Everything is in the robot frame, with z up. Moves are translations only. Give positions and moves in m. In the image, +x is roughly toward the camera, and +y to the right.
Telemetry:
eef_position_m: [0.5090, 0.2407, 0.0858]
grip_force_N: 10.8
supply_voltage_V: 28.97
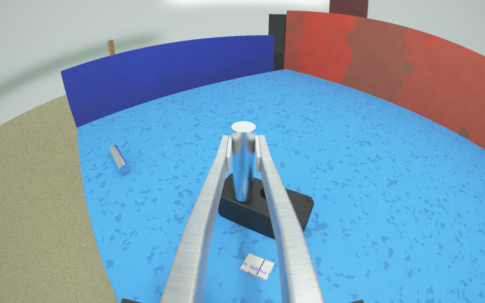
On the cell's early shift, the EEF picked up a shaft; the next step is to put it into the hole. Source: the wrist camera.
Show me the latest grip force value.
10.8 N
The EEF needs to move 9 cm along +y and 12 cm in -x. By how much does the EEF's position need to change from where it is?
[-0.1200, 0.0900, 0.0000]
